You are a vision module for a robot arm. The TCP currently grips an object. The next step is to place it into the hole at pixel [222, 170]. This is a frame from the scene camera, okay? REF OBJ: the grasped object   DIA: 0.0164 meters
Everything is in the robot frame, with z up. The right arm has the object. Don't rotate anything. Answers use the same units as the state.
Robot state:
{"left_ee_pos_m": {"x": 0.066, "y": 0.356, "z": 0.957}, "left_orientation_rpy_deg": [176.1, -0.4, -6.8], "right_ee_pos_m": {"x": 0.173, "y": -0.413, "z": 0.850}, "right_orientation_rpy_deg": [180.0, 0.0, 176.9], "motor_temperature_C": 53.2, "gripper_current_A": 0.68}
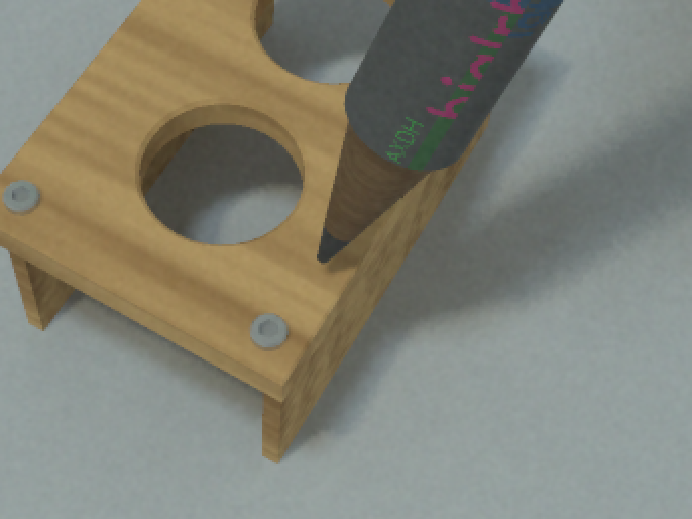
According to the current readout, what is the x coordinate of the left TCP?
0.066
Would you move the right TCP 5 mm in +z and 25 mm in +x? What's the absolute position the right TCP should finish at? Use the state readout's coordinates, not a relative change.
{"x": 0.198, "y": -0.413, "z": 0.855}
